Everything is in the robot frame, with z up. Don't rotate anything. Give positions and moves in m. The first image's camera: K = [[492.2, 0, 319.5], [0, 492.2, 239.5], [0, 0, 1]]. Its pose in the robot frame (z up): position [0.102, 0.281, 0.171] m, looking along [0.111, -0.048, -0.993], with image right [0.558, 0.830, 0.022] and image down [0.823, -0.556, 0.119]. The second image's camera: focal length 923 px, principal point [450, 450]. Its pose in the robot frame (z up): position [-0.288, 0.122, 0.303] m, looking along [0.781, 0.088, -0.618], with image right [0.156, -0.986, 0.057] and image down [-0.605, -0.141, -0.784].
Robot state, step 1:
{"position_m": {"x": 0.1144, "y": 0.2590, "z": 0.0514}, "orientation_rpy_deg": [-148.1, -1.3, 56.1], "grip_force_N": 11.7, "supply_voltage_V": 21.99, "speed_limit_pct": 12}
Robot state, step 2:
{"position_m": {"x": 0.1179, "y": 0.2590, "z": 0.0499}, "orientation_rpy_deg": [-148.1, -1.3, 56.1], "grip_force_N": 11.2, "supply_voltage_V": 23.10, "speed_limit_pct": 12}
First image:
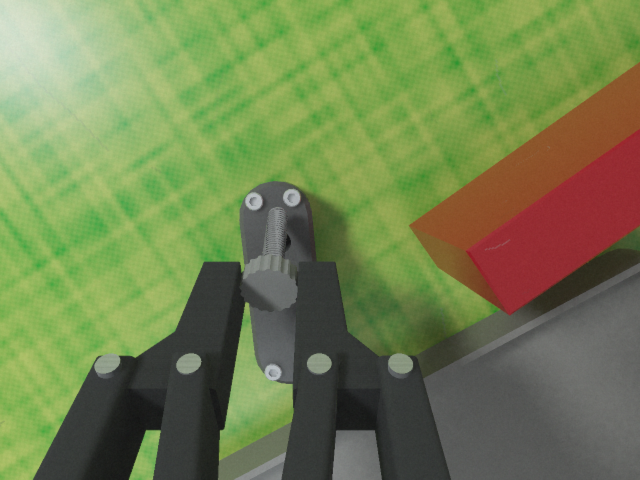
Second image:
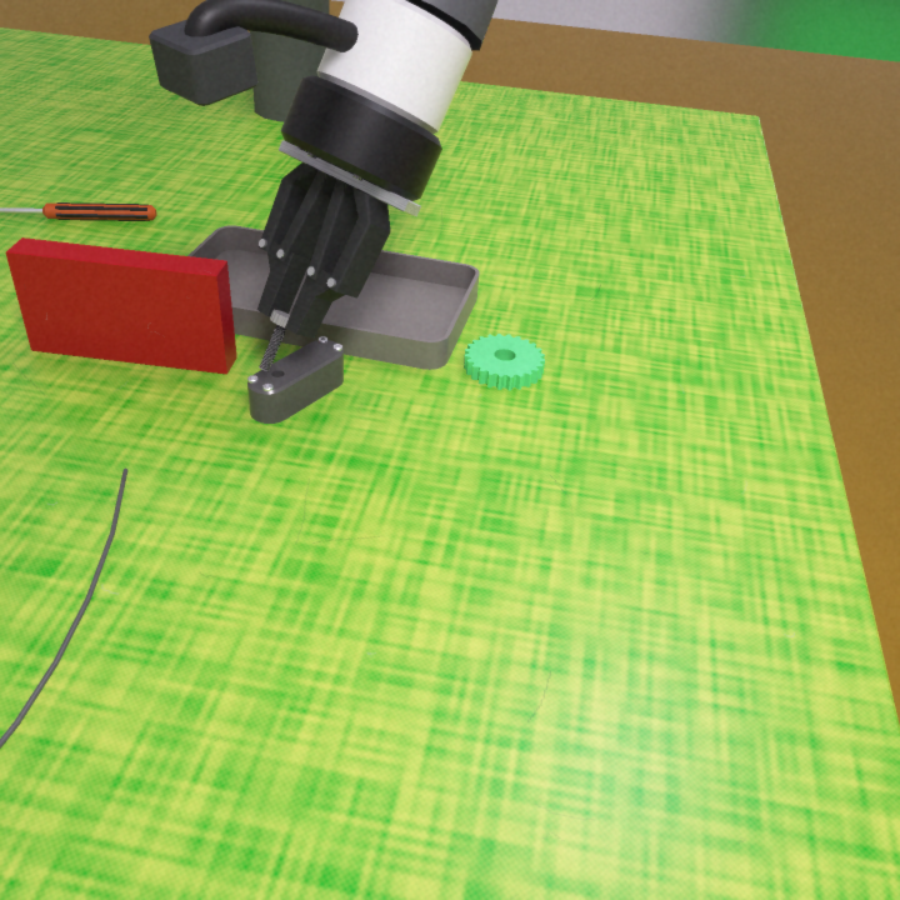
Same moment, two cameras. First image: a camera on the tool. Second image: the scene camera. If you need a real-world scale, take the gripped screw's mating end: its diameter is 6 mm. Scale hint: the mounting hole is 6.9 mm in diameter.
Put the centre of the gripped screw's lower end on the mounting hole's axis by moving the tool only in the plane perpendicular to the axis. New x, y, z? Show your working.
Now at {"x": 0.1179, "y": 0.2590, "z": 0.0499}
Move by {"x": 0.0074, "y": -0.0050, "z": 0.0000}
x: 0.1179 + 0.0074 = 0.1253
y: 0.2590 - 0.0050 = 0.2540
z: 0.0499 + 0.0000 = 0.0499
Final answer: {"x": 0.1253, "y": 0.2540, "z": 0.0499}

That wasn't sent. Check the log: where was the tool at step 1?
{"x": 0.1144, "y": 0.2590, "z": 0.0514}

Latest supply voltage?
23.10 V
